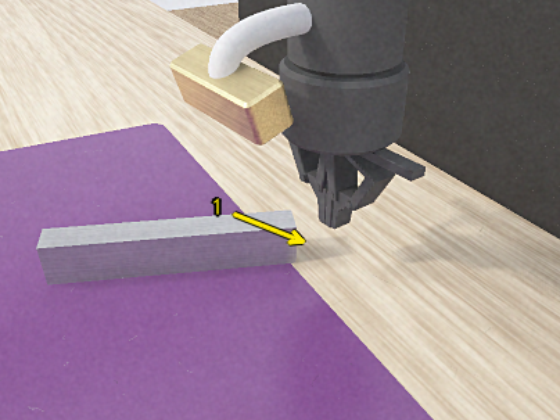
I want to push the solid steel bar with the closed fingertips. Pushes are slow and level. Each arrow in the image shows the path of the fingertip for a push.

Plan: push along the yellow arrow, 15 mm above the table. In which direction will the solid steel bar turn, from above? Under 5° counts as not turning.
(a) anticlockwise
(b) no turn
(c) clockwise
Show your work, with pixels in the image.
The push goes from (235, 214) to (302, 241).
In the image, it goes mostly right.
The center of mass is at (172, 246).
The push's line passes above the center of mass.
Pushing right, above the center of mass, turns it clockwise.
Answer: c
